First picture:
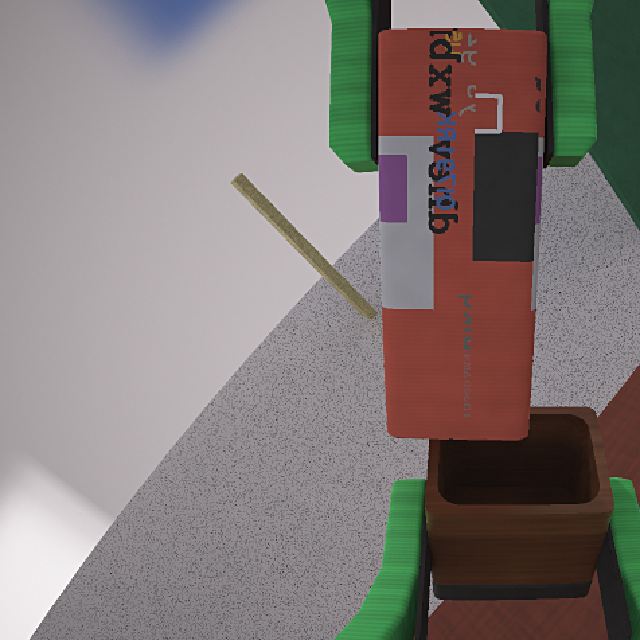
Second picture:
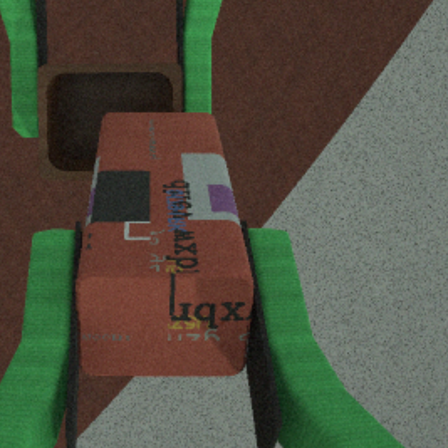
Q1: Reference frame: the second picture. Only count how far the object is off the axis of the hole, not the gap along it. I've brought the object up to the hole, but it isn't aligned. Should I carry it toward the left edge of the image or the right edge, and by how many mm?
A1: The left edge, 8.3 mm
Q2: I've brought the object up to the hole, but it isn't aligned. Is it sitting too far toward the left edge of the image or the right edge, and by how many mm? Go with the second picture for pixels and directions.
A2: The right edge, 8.3 mm
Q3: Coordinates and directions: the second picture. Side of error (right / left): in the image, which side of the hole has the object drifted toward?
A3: Right
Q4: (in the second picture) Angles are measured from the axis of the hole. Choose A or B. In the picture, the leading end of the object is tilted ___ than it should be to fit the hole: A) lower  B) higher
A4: B
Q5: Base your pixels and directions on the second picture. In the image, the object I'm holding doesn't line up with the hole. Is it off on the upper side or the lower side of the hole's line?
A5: lower
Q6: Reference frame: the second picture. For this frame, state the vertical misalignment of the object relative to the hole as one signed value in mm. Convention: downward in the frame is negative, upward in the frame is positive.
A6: -4.6 mm
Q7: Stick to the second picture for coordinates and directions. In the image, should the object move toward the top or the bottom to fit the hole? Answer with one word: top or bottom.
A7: top
